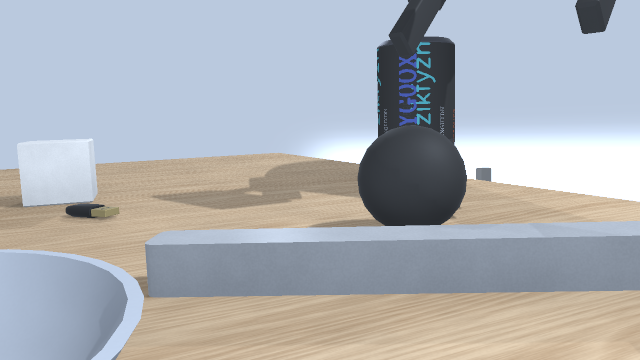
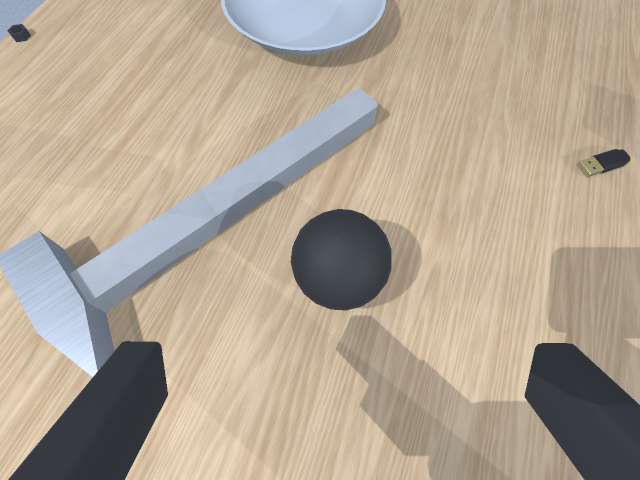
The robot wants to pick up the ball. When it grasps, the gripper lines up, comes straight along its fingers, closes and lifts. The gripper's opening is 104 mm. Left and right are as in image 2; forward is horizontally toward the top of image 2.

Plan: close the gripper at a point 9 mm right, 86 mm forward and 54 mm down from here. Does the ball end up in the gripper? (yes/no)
no
